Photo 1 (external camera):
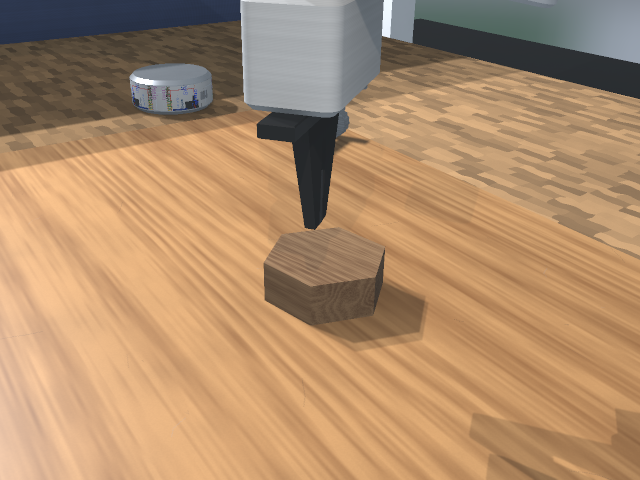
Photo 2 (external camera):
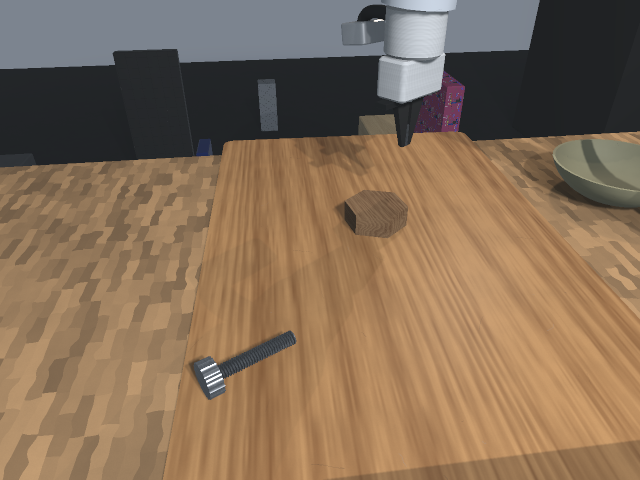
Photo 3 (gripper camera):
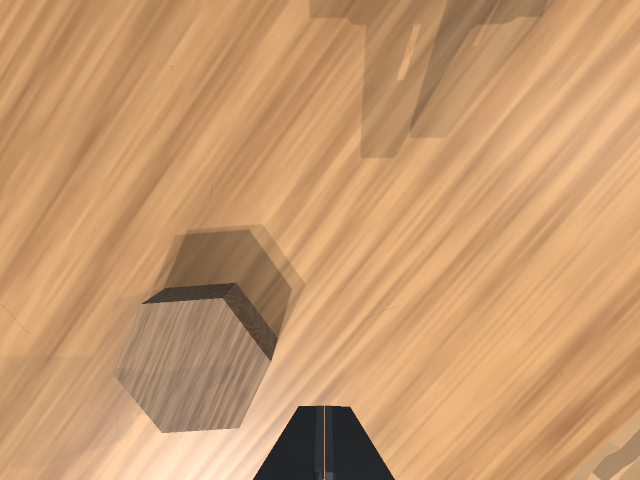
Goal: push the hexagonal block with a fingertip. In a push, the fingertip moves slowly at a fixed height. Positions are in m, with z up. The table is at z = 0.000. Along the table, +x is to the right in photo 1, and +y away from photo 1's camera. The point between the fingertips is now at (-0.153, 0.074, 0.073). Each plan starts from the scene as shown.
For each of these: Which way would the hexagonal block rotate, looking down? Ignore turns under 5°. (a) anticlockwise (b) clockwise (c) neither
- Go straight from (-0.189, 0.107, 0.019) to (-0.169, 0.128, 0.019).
b
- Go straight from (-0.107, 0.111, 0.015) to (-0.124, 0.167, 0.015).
a
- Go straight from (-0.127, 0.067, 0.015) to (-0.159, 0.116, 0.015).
b
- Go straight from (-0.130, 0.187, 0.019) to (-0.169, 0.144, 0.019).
a
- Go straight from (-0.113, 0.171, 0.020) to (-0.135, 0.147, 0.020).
c
